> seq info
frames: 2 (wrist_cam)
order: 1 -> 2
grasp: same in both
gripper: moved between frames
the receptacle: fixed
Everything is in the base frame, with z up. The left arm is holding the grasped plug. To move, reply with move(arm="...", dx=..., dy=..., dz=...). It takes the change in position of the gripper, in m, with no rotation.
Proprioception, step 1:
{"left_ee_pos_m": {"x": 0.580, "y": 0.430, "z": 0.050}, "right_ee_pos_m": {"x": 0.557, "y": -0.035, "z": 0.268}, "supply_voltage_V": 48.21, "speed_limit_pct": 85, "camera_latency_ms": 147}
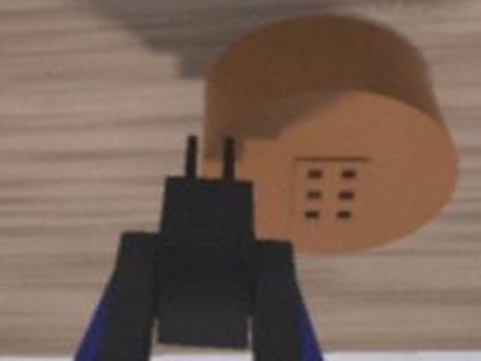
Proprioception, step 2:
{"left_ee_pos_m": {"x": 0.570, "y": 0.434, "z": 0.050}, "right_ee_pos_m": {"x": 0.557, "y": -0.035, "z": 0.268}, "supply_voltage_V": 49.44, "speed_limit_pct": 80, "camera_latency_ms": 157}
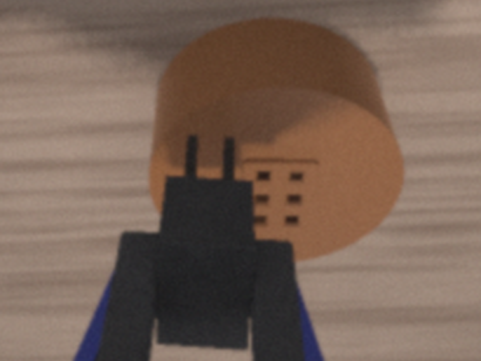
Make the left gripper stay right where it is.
move(arm="left", dx=0.000, dy=0.000, dz=0.000)
